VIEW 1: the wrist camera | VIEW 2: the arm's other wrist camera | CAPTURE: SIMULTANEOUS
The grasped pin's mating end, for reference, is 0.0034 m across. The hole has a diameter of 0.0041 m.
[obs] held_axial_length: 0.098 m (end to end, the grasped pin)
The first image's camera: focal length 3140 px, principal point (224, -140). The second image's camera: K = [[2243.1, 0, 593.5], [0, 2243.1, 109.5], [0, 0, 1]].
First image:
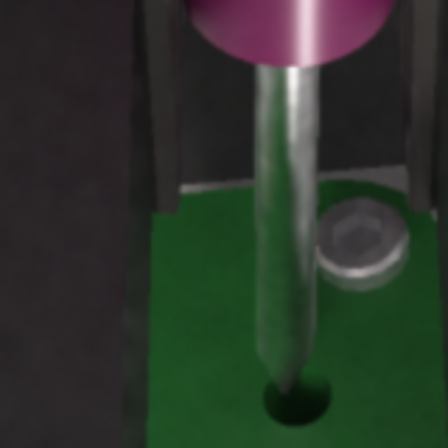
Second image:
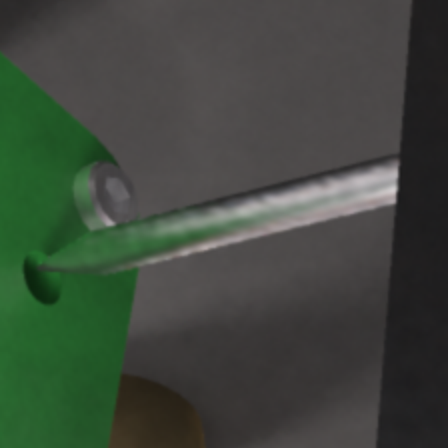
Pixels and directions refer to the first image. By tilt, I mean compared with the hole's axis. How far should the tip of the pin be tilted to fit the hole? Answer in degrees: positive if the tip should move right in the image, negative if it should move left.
+8.2°

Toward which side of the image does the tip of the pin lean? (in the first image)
Left

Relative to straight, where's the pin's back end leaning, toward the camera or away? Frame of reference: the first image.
It's leaning toward the camera.

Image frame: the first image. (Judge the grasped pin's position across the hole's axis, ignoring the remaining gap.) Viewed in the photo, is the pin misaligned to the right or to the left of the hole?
Left

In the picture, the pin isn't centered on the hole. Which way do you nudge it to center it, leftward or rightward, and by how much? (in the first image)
Rightward, 0.6 mm

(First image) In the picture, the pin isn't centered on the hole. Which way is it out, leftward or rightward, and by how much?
Leftward, 0.6 mm
